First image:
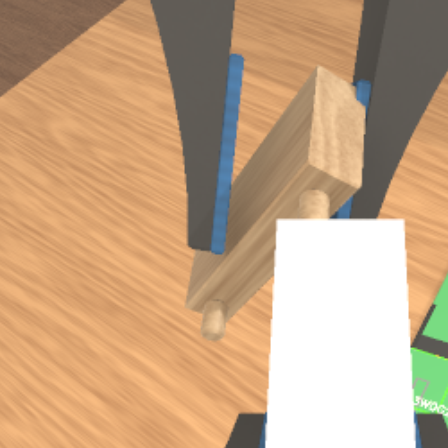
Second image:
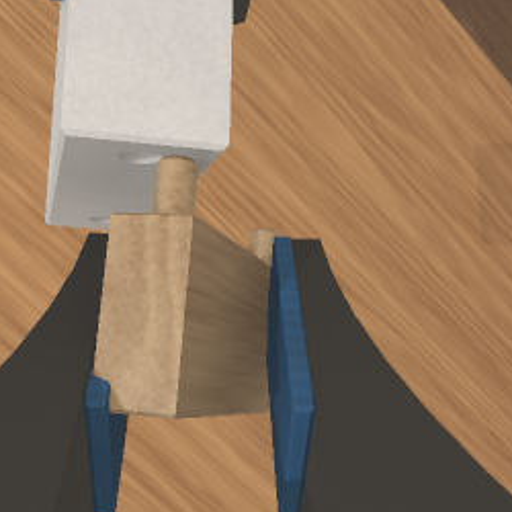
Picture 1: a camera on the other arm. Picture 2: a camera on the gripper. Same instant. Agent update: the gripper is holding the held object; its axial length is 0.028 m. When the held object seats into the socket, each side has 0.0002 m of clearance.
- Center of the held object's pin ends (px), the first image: [255, 292]
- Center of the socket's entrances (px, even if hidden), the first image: [339, 311]
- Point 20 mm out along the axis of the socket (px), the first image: [339, 220]
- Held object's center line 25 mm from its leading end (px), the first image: [270, 180]
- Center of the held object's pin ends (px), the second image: [229, 200]
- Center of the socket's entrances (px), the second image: [119, 194]
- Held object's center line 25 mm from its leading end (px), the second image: [214, 390]
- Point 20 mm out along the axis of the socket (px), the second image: [111, 342]
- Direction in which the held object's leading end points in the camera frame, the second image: [0.08, -0.98, 0.20]
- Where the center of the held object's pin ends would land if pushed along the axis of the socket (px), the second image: [229, 195]
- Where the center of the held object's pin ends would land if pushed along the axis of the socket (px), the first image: [254, 296]
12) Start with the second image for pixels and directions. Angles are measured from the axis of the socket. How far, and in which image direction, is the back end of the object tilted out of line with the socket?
3° to the left
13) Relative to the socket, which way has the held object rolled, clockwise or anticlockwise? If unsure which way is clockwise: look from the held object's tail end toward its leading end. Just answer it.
Anticlockwise
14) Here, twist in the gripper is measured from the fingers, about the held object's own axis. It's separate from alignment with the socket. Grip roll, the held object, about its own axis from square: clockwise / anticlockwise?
Anticlockwise
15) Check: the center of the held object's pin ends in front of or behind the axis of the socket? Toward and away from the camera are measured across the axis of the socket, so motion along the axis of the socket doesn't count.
In front
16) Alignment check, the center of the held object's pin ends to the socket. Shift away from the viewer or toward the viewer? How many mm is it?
Away, 1.8 mm
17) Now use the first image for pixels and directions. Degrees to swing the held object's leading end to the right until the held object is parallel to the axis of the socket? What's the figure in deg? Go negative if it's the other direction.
3
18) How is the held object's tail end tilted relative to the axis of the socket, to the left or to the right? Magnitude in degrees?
Right, 3°
